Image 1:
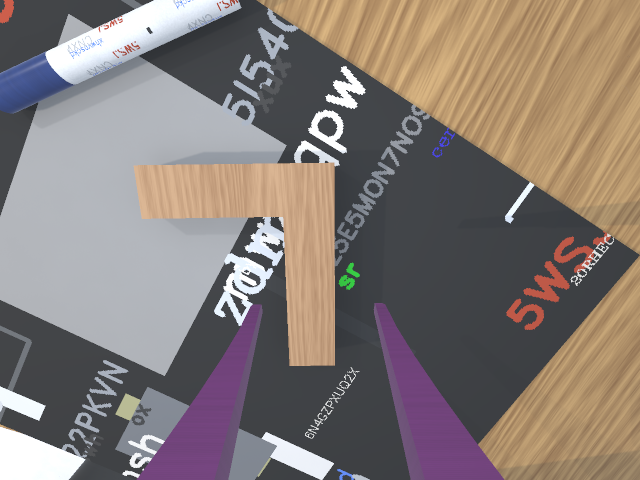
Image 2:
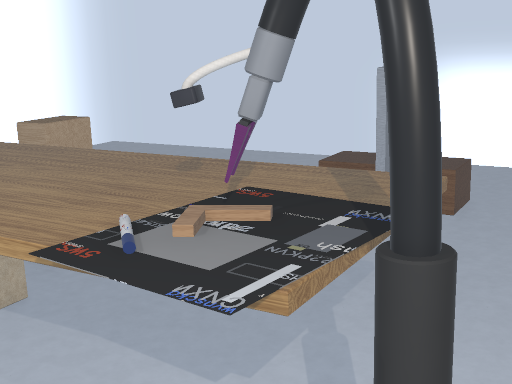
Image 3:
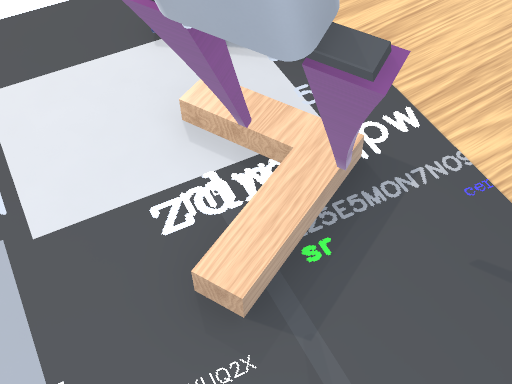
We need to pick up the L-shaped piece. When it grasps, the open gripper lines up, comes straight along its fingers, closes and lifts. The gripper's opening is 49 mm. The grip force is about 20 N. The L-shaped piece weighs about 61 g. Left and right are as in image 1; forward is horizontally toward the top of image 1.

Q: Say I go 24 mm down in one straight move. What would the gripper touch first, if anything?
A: Nothing
